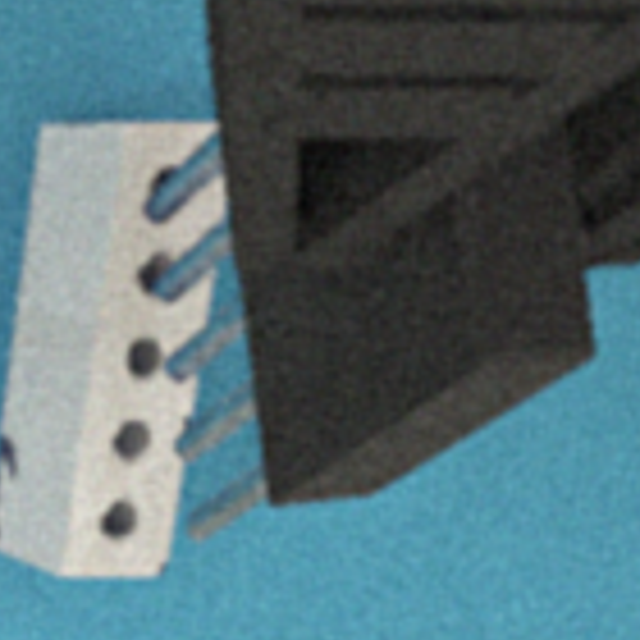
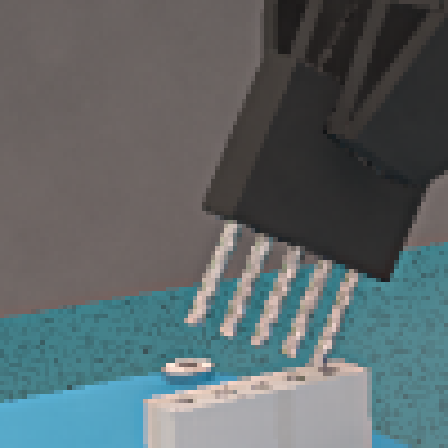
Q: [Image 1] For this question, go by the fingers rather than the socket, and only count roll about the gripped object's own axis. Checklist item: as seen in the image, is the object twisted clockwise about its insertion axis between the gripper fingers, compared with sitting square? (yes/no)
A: No
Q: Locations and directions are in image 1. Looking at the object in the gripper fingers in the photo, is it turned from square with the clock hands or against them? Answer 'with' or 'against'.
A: against
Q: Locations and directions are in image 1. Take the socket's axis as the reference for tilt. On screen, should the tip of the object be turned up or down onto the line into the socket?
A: up
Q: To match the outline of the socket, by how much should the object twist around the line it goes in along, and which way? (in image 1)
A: Clockwise, 5°.
